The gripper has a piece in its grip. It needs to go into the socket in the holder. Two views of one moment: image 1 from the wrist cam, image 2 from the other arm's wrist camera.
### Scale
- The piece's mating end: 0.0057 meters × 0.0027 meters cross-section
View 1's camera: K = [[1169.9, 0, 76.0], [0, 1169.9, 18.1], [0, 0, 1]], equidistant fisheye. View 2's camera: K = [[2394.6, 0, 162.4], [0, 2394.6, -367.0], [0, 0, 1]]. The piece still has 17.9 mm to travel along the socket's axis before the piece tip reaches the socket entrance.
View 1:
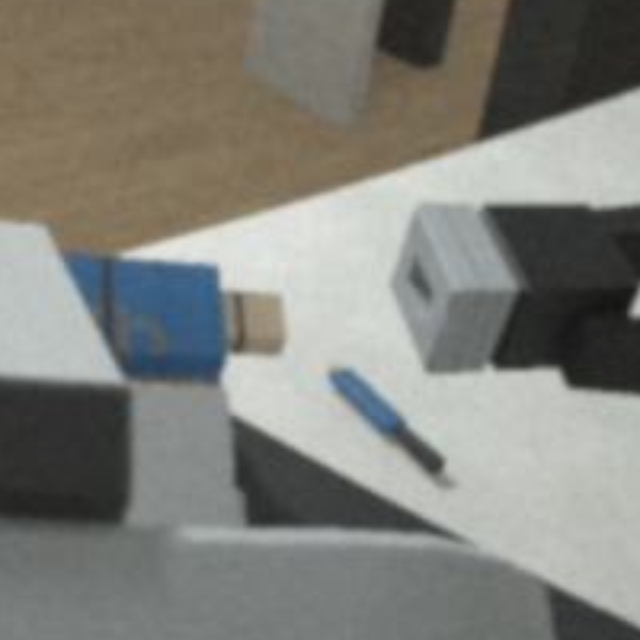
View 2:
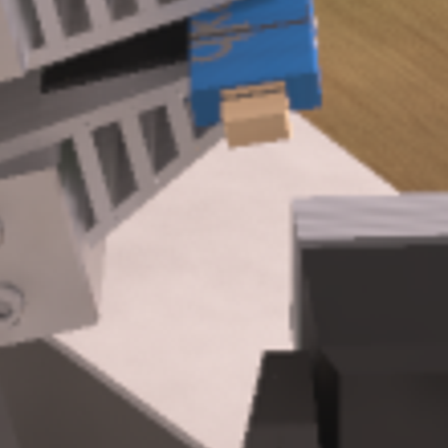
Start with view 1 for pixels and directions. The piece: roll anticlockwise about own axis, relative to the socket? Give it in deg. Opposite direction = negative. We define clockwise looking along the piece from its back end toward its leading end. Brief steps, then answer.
Across its leading end, its midline runs from (278, 302) to (284, 348)
Matched to the socket, that would run from (277, 305) to (285, 345)
So it's rolled about 10° clockwise
Final answer: -10
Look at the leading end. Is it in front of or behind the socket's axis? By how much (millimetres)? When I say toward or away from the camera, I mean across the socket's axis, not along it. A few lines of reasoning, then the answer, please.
View 1: leading end at (281, 324), socket at (419, 287)
View 2: leading end at (257, 130), socket at (380, 258)
Let g be the gap along the axis, d the offset away from view 1's camera, and s the offset downward in view 1
s ≈ 3.8 mm
In view 1 it looks 13.2 mm out along the axis: 0.92 g + 0.39 d - 0.01 s = 13.2
In view 2 it looks 13.0 mm out along the axis: 0.51 g - 0.71 d - 0.49 s = 13.0
Solving: g = 17.8 mm, d = -8.1 mm
Final answer: 8.1 mm in front
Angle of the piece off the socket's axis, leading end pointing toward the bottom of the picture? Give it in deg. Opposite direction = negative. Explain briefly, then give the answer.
Leading end at (281, 324)
10 mm back along its center line: (179, 318)
If it were straight, that would be at (179, 323)
The difference has a component of 4.9 px toward the top of the picture
At about 10.46 px/mm, that's 4.9 / 10.46 = 0.5 mm
Its back end leans asin(0.5 / 10) = 3° that way, so its leading end points toward the bottom of the picture
Final answer: +3
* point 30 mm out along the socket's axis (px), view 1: (144, 284)
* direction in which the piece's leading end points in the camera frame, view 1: [0.99, 0.10, 0.05]
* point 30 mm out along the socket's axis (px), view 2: (340, 95)
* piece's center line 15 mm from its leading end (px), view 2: (253, 56)
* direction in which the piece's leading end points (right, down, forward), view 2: [-0.02, 0.27, -0.96]
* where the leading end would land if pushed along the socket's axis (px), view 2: (273, 231)
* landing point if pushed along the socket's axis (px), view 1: (450, 323)
